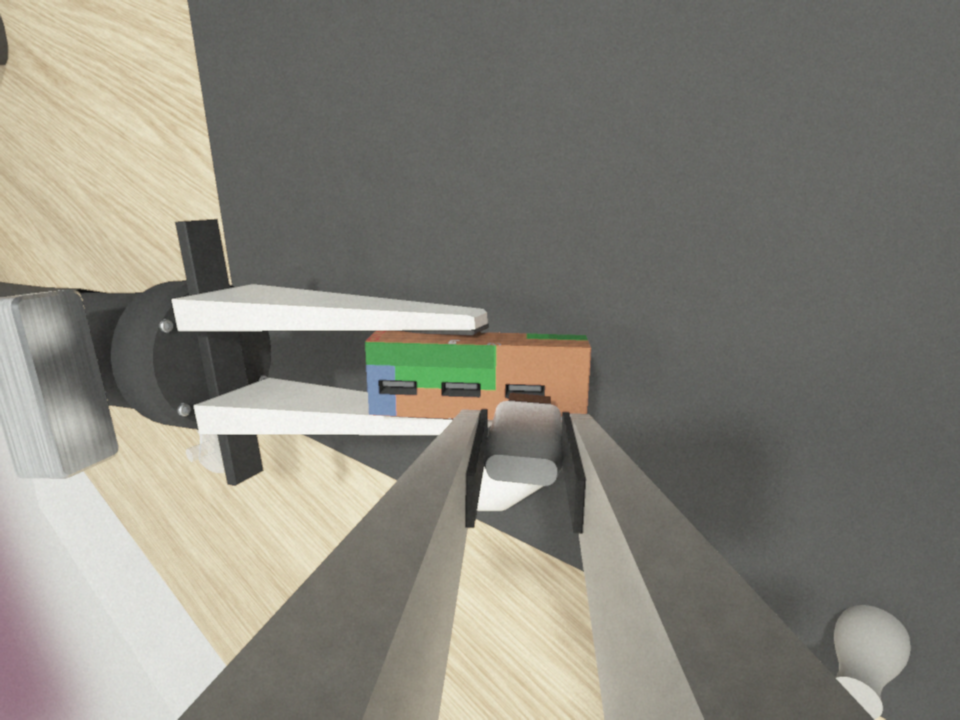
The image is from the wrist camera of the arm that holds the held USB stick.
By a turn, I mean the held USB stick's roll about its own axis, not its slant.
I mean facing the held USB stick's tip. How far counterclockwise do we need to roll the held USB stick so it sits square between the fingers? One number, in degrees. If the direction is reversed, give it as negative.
-2
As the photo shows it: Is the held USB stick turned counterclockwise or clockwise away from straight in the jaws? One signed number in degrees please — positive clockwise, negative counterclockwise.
2
